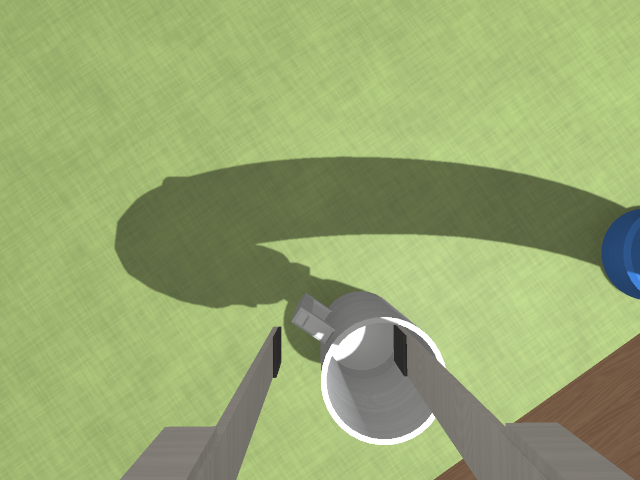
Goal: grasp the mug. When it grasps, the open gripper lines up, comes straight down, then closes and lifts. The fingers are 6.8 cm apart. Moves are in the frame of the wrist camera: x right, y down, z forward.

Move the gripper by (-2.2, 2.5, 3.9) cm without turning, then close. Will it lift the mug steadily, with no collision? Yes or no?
Yes

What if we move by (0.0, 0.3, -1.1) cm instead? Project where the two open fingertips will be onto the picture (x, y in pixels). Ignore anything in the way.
(278, 357) and (399, 356)

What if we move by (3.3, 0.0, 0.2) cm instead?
(334, 342) and (445, 341)
